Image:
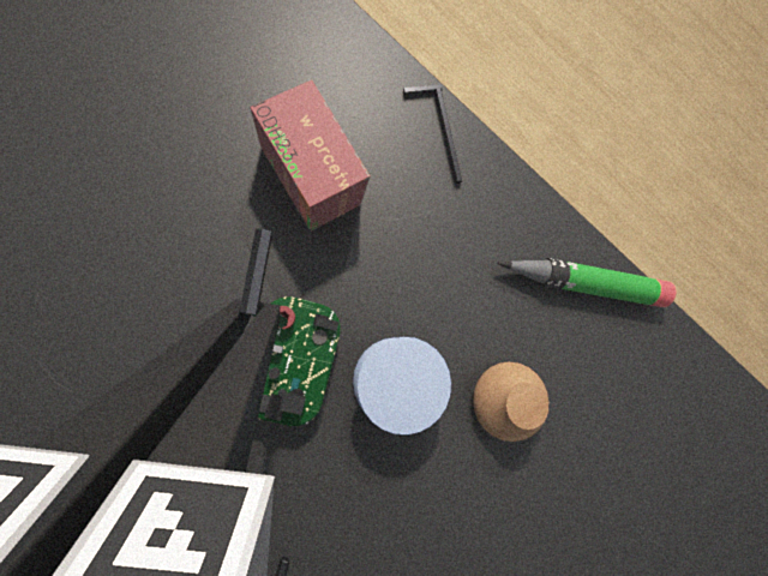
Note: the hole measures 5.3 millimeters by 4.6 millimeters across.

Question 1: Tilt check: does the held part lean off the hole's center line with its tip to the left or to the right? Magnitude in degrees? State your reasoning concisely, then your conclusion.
Tip at [282, 322]
50 mm back along its center line: [255, 307]
If it were straight, that would be at [268, 312]
The difference has a component of 13.3 px to the left
At about 3.8 px/mm, that's 13.3 / 3.8 = 3.5 mm
Its tail end leans asin(3.5 / 50) = 4° that way, so its tip points to the right
=> 4° right
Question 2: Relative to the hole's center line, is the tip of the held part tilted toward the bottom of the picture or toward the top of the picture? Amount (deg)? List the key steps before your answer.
Tip at [282, 322]
50 mm back along its center line: [255, 307]
If it were straight, that would be at [268, 312]
The difference has a component of 4.7 px toward the top of the picture
At about 3.67 px/mm, that's 4.7 / 3.67 = 1.3 mm
Its tail end leans asin(1.3 / 50) = 1° that way, so its tip points toward the bottom of the picture
=> 1° down
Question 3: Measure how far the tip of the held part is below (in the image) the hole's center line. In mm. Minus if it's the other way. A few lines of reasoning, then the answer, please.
Tip at [282, 322], hole at [283, 317]
Gap along the axis ≈ 26.1 mm
Pushed straight in, it lands at [287, 325]
Its miss has a component of 8.4 px toward the bottom of the picture
Scale that way ≈ 2.21 px/mm
Offset = 8.4 / 2.21 = 3.8 mm
=> 3.8
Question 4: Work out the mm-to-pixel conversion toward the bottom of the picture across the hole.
2.2
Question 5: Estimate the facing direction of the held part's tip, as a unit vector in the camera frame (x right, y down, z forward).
[-0.09, 0.16, 0.98]
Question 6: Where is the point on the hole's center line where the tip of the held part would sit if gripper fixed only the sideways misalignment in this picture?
[278, 312]
